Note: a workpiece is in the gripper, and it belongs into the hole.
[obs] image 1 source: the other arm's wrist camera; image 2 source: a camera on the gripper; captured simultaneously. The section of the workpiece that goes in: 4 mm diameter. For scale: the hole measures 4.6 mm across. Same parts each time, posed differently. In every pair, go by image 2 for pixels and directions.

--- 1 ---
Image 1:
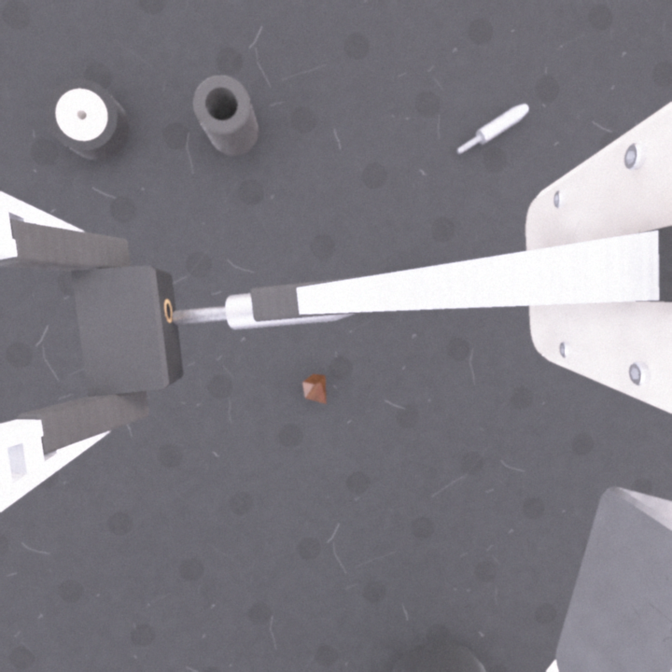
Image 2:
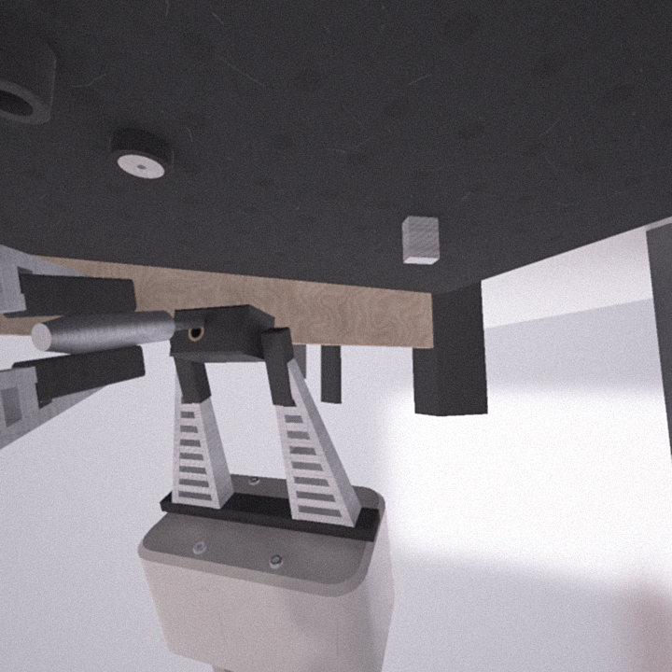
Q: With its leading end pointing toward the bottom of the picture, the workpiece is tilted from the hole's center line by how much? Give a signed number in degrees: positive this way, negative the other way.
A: -16

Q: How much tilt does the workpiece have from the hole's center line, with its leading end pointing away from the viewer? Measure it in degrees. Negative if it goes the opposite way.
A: 5

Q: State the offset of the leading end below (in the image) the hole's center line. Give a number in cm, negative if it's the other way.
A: -0.4

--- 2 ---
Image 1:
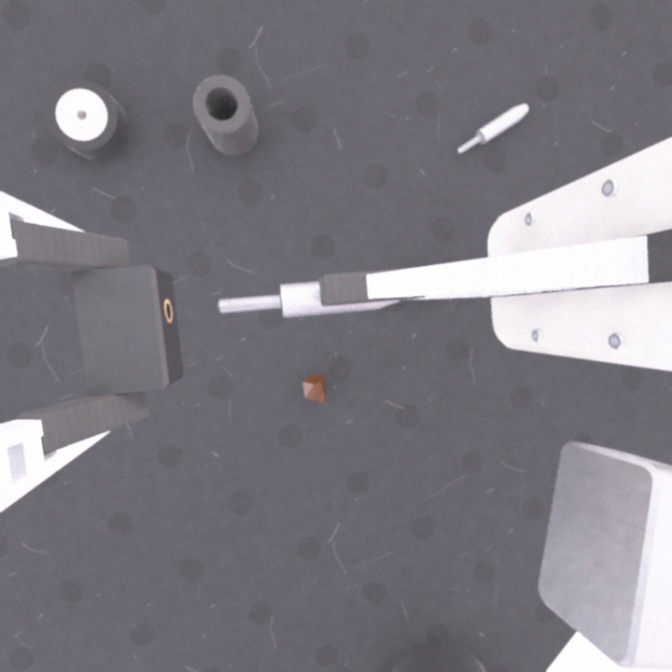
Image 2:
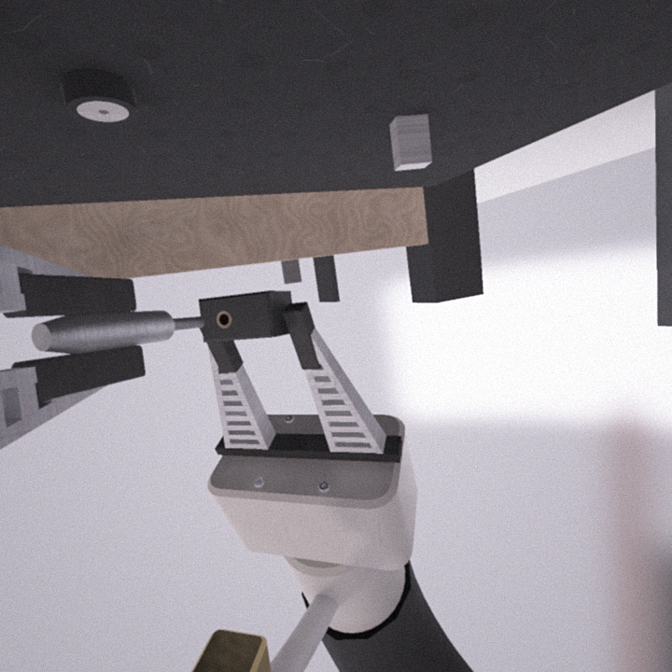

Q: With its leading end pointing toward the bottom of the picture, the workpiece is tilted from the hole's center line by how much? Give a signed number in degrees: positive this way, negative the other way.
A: 0

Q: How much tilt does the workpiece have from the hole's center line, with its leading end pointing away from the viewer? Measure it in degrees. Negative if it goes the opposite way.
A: 0

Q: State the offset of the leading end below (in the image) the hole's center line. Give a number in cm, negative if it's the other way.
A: 0.0
